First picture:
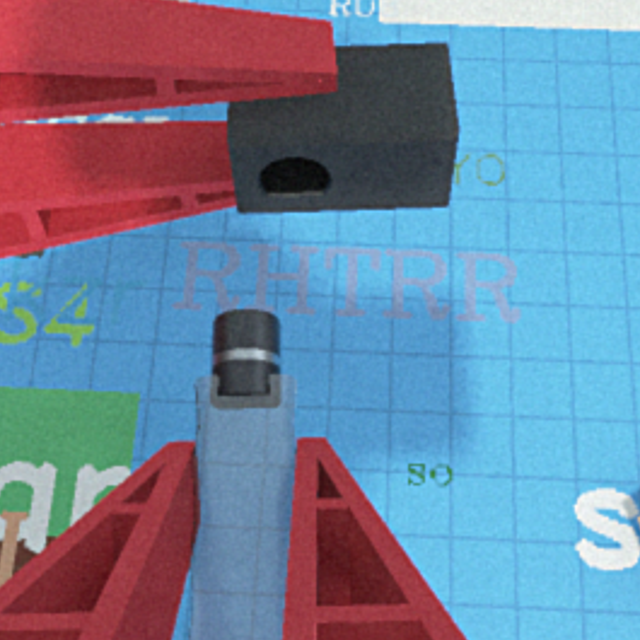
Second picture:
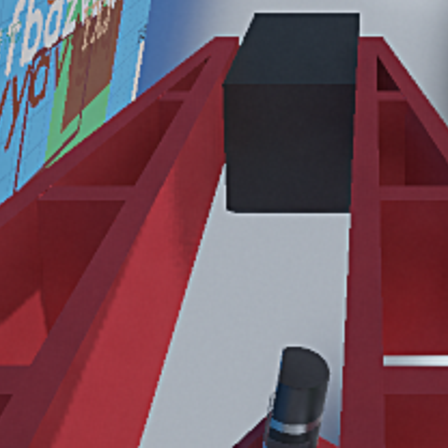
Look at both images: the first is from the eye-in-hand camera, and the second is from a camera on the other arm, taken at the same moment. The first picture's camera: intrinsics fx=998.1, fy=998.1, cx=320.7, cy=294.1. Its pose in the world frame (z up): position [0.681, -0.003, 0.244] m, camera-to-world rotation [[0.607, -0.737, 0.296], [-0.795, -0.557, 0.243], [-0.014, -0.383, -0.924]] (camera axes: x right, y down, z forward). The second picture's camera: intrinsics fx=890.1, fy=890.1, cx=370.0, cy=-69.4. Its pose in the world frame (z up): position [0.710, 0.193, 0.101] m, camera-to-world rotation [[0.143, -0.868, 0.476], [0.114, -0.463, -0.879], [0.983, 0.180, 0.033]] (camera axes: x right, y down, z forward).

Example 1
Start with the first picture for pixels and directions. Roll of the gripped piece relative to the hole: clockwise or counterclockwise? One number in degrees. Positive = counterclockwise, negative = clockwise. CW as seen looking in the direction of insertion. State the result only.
0.0
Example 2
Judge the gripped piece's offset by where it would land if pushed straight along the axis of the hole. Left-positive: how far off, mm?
7.4 mm
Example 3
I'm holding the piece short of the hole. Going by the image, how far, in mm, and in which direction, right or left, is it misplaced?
7.4 mm, left
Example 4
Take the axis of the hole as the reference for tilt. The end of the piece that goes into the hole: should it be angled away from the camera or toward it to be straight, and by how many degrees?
Away from the camera, 9.9°
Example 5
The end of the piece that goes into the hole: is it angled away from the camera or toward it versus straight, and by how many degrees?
Toward the camera, 9.9°
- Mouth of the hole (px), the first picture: [294, 181]
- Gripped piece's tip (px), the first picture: [246, 321]
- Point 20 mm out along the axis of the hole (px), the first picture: [296, 284]
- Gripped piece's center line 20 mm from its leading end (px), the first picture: [245, 454]
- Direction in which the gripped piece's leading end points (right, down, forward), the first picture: [-0.02, -0.92, 0.39]
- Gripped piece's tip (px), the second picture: [298, 366]
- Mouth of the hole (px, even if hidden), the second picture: [296, 184]
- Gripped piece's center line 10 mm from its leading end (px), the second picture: [288, 422]
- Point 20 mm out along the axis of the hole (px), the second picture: [298, 299]
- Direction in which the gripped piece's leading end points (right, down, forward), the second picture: [0.17, -0.97, -0.18]
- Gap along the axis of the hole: 26.6 mm
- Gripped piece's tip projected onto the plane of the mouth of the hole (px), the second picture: [296, 208]
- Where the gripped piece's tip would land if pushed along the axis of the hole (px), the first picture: [248, 180]
